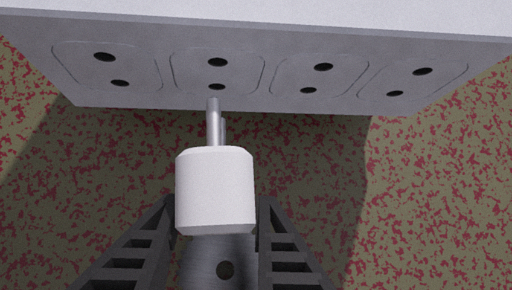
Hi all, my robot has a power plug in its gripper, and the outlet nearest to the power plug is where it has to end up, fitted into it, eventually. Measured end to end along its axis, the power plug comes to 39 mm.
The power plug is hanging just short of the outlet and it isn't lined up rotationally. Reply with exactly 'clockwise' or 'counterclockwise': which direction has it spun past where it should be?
counterclockwise
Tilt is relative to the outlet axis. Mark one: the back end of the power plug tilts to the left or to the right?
right
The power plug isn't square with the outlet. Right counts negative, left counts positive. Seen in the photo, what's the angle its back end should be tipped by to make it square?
2°
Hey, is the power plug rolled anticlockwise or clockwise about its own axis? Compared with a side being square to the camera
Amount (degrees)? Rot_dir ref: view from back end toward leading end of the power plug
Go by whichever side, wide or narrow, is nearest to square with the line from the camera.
5 degrees anticlockwise
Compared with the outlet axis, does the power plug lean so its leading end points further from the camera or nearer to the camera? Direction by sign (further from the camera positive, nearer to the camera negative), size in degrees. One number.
0
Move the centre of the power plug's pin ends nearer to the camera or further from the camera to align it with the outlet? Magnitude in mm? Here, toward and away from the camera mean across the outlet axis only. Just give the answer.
0.1 mm nearer
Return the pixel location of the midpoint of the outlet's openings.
(217, 75)
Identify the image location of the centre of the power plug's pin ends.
(216, 109)
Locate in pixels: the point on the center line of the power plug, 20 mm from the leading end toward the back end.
(217, 169)
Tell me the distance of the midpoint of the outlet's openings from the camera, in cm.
12.5 cm
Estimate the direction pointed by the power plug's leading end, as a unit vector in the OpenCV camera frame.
[-0.05, -0.97, 0.24]
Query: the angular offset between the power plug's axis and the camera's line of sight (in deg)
70
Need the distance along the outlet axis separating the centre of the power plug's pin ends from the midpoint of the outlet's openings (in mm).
11.9
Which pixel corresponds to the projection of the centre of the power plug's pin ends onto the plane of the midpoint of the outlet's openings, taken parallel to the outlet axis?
(217, 75)
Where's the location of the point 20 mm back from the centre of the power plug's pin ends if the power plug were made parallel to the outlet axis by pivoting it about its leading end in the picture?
(215, 169)
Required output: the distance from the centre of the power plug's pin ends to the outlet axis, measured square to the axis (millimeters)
0.1
